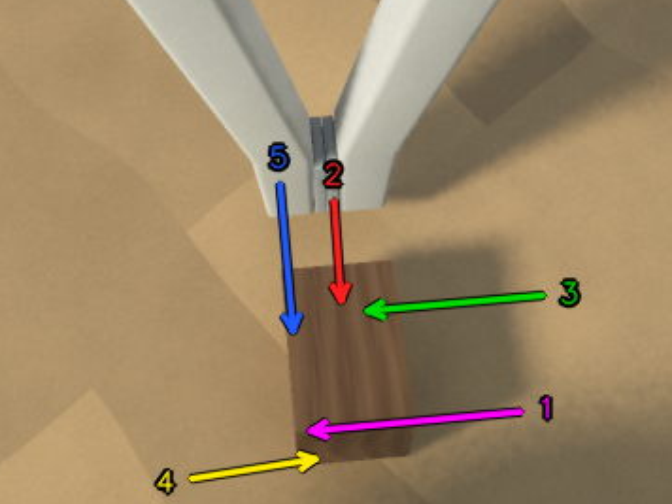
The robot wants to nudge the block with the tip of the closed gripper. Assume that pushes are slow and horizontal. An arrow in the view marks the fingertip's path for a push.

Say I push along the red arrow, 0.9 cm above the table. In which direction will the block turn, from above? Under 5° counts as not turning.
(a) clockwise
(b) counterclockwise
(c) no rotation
c
